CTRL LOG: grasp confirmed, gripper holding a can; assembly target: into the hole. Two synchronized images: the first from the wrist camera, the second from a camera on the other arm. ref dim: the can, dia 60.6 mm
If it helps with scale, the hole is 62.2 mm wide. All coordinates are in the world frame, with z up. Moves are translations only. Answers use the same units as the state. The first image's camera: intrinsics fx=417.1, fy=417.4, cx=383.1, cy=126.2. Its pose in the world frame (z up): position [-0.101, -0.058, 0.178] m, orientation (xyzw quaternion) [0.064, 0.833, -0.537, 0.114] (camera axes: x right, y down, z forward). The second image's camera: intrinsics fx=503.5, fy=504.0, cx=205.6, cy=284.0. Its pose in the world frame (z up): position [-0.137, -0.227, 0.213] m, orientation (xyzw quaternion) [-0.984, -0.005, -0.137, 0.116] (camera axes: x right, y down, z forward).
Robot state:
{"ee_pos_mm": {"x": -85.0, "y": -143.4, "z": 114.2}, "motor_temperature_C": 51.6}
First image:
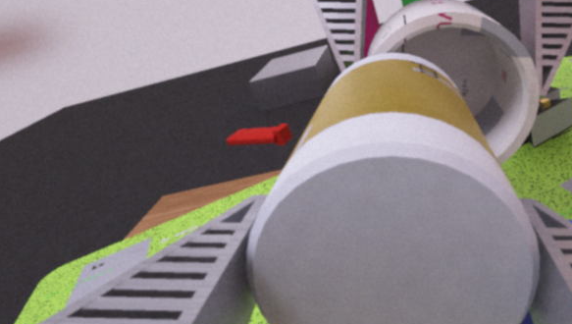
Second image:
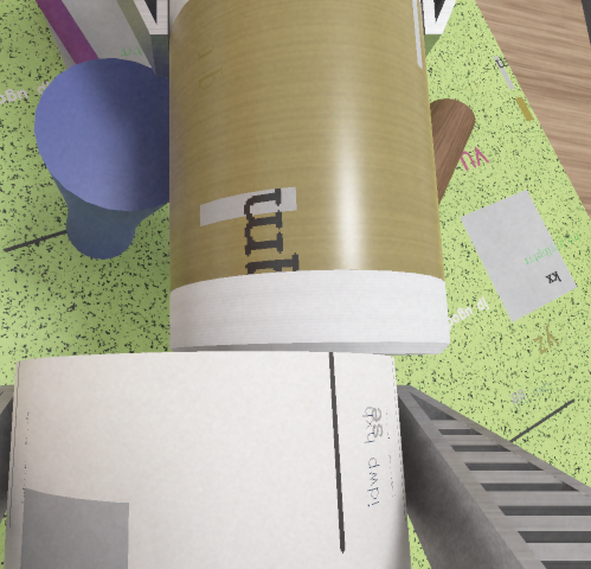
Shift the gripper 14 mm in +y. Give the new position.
{"x": -85.0, "y": -129.4, "z": 114.2}
